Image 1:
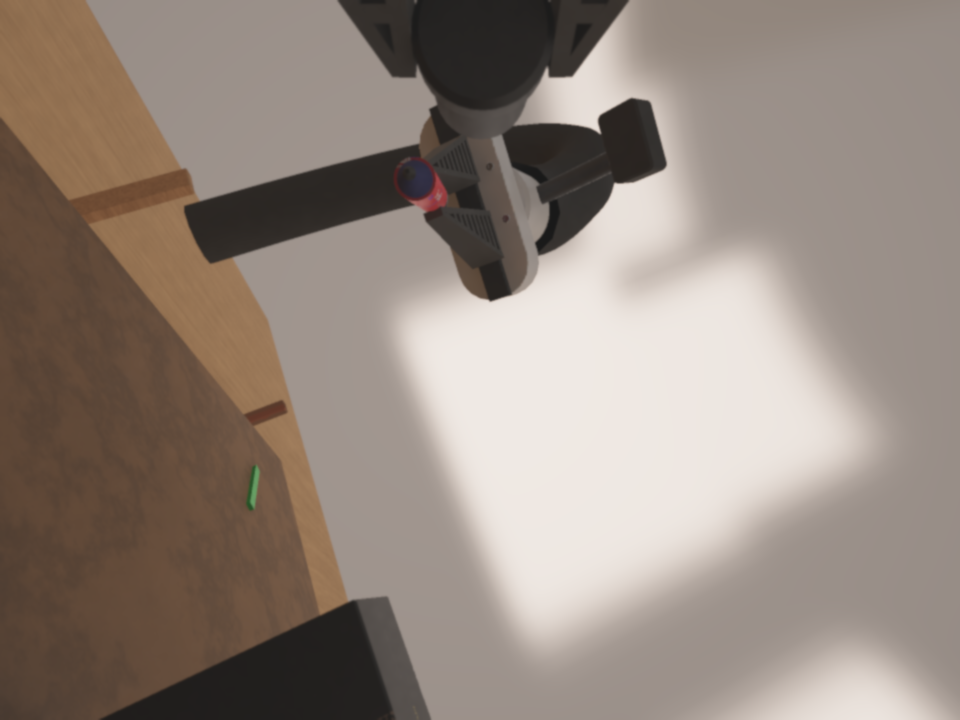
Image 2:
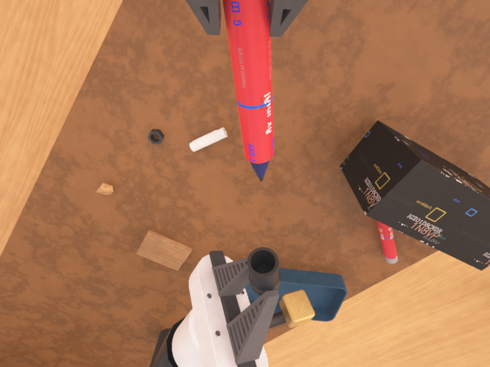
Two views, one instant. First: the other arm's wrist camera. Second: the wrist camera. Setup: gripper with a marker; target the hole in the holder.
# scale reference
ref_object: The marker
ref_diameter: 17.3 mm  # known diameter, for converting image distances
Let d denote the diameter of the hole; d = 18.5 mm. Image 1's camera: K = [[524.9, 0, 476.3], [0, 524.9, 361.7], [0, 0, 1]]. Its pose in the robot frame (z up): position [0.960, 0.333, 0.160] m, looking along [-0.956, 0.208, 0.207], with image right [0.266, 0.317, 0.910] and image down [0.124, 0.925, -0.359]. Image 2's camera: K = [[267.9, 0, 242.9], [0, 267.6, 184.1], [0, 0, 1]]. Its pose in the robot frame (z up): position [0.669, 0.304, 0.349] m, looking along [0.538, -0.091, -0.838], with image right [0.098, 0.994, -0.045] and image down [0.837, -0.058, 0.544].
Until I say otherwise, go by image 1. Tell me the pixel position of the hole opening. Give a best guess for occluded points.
(481, 89)
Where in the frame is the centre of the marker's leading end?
(407, 171)
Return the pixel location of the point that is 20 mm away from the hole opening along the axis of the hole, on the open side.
(480, 109)
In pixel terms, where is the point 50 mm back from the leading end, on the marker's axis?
(421, 185)
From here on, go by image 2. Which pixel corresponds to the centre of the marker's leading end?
(261, 180)
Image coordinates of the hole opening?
(262, 261)
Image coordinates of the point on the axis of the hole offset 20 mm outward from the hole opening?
(261, 248)
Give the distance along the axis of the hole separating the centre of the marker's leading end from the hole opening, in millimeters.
58 mm
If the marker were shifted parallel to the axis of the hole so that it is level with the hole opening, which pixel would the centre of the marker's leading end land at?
(265, 227)
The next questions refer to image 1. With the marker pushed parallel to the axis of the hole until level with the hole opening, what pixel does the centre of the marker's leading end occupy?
(377, 140)
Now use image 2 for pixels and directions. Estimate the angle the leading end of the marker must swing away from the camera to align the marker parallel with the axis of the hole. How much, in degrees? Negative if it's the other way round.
0
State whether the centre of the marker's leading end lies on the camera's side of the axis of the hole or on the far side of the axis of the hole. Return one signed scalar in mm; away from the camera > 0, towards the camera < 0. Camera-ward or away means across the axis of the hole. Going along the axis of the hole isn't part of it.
29
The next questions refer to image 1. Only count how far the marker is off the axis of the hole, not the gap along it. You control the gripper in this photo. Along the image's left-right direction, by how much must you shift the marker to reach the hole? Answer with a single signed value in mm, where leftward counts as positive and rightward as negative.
-26 mm
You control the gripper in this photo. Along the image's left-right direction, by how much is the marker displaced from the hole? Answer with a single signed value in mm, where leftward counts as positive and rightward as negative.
+26 mm
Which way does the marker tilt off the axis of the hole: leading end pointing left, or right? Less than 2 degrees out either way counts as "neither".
neither
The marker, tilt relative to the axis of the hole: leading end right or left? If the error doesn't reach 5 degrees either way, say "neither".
neither
